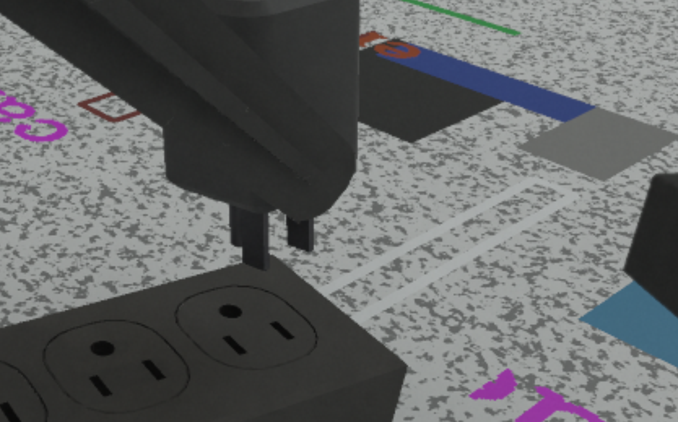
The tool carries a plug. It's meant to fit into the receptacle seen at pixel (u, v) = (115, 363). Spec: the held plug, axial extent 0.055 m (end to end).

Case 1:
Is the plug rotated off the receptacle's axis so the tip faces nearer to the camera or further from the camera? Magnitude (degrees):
8° nearer
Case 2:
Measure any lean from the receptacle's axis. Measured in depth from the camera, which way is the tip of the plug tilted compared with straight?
Toward the camera
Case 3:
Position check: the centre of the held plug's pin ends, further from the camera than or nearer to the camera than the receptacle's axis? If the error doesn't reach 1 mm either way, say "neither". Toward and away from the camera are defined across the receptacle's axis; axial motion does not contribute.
further
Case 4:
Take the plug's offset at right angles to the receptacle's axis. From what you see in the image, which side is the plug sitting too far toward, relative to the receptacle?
The right
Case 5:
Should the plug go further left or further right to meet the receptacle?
left
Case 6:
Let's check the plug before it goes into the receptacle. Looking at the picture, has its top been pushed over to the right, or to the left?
Left
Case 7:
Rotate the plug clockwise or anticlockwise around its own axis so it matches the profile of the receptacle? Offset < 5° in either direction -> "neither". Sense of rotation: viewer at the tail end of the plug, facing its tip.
clockwise
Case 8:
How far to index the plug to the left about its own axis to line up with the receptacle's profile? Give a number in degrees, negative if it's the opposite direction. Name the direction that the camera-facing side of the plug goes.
8
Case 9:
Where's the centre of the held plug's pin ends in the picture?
(260, 251)
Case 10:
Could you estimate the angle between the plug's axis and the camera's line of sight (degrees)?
66
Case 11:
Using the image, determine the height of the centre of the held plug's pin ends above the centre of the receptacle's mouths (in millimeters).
20.3
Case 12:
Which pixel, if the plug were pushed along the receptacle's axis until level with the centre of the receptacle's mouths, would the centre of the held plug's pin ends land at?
(248, 327)
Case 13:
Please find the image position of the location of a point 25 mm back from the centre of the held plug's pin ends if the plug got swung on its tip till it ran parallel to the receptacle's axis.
(277, 144)
